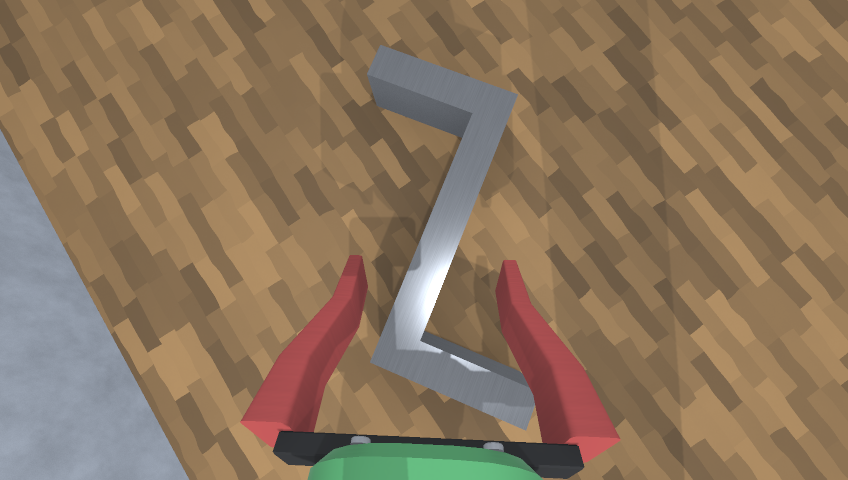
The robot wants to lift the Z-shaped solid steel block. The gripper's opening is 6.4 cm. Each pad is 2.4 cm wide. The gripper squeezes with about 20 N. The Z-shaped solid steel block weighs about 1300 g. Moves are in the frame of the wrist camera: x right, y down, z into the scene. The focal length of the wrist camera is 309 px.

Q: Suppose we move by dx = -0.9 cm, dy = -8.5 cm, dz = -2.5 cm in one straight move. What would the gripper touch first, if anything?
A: Nothing

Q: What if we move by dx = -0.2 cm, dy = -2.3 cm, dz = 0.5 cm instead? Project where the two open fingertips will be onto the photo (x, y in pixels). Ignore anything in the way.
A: [362, 225] and [491, 229]

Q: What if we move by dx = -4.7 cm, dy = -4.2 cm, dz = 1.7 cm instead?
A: [284, 191] and [403, 194]
